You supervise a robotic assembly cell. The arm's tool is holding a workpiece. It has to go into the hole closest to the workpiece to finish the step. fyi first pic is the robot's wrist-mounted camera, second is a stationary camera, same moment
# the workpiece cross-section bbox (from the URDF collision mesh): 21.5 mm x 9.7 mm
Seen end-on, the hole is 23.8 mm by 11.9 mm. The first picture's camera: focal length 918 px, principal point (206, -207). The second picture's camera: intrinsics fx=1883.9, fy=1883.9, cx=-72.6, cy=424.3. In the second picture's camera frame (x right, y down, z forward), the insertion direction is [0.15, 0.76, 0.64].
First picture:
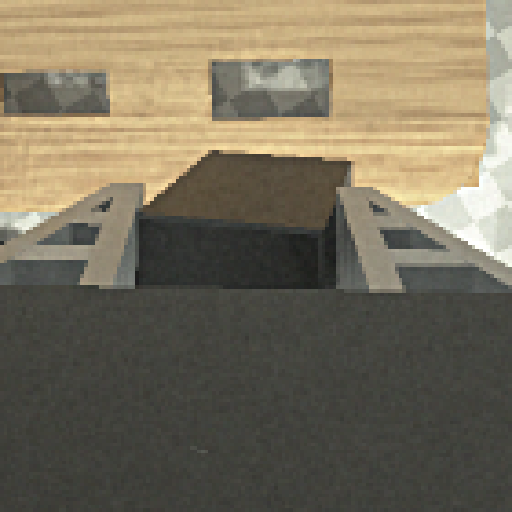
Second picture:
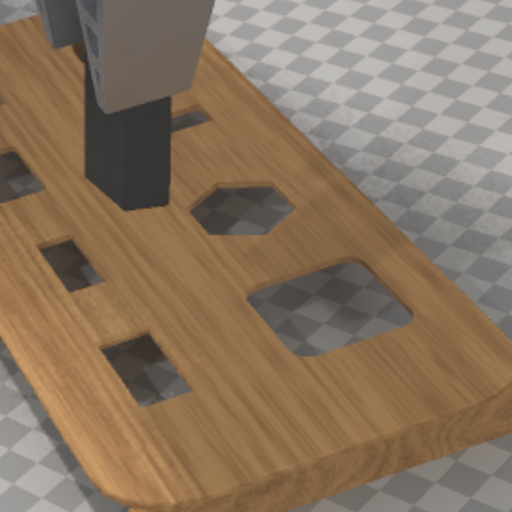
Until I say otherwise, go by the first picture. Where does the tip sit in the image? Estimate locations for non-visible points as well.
(281, 188)
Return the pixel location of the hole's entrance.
(270, 90)
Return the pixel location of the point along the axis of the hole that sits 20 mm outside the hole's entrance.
(274, 127)
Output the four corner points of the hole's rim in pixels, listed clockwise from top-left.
(209, 61), (329, 59), (331, 119), (211, 121)
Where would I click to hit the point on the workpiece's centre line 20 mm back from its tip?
(256, 224)
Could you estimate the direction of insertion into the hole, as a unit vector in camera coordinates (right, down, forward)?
[0.03, 0.00, 1.00]
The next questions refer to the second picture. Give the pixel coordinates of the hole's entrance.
(144, 365)
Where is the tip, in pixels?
(126, 192)
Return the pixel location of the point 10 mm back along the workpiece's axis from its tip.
(126, 144)
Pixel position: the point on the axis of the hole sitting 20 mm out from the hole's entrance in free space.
(137, 290)
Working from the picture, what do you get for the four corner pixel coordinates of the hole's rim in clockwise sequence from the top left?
(97, 344), (148, 327), (193, 388), (141, 405)
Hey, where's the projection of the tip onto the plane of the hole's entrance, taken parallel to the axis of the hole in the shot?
(143, 366)
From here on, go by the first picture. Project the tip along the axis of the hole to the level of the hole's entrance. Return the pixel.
(270, 92)
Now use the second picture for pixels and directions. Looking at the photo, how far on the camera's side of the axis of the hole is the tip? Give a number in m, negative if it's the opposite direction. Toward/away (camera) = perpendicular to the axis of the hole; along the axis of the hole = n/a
0.0001
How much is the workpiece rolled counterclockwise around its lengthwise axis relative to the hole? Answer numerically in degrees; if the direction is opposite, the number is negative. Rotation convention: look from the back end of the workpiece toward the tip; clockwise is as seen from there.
-1
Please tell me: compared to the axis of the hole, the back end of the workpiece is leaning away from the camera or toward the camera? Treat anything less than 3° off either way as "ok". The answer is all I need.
away
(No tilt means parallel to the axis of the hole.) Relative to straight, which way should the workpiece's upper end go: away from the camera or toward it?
Its upper end should go toward the camera.
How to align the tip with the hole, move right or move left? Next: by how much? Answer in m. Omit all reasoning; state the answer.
0.0003 m right
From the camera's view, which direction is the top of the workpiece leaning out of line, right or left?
Right
